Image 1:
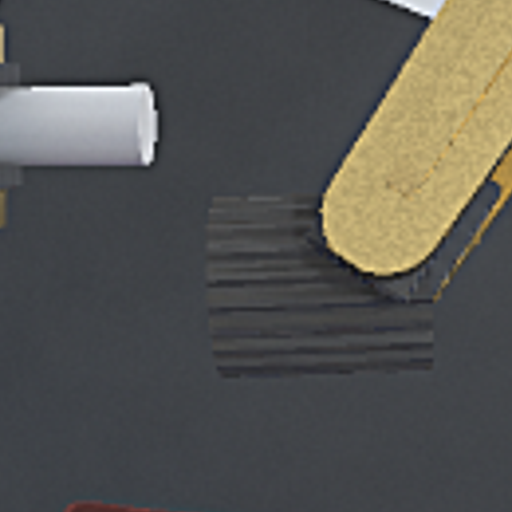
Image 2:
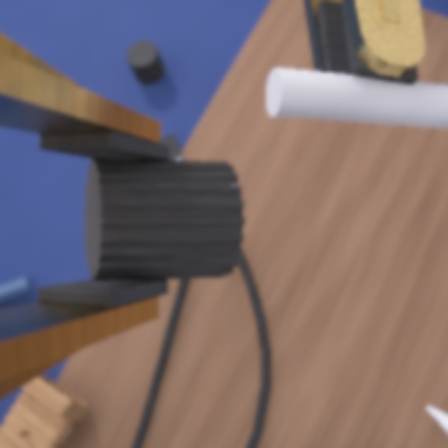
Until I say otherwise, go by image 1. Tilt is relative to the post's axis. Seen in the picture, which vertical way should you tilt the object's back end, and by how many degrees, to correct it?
Down, 3°

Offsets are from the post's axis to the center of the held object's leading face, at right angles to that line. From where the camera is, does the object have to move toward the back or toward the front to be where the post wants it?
front

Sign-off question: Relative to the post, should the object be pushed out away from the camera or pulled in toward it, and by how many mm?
In toward the camera, 16 mm

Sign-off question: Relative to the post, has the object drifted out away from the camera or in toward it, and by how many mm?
Out away from the camera, 16 mm

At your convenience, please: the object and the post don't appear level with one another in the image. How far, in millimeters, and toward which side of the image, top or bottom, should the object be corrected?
Toward the top, 16 mm

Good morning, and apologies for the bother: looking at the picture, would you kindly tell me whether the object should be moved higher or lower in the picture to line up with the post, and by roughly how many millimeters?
Higher, by 16 mm

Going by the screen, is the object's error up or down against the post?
The error is down on the screen.
